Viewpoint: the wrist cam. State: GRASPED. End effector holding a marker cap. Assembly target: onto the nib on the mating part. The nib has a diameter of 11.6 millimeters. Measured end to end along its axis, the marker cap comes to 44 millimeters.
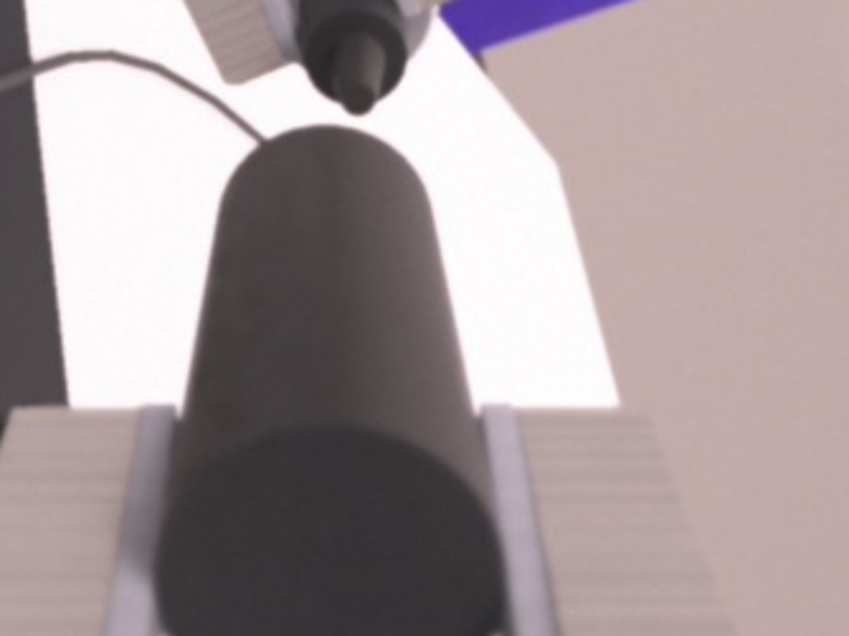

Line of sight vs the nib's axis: 24 degrees
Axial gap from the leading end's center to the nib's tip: 28 mm
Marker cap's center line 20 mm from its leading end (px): (326, 349)
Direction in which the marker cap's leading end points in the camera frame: [0.02, -0.24, 0.97]
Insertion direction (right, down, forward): [0.02, -0.35, 0.94]
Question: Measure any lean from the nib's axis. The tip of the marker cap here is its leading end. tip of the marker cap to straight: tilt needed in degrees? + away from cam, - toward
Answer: -7°
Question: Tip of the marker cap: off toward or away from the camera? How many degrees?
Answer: Away, 7°
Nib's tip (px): (358, 100)
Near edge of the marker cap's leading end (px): (320, 121)
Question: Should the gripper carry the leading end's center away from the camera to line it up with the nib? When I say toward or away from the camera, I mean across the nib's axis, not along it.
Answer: Yes
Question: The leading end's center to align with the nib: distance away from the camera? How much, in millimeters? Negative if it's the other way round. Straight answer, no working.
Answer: 2
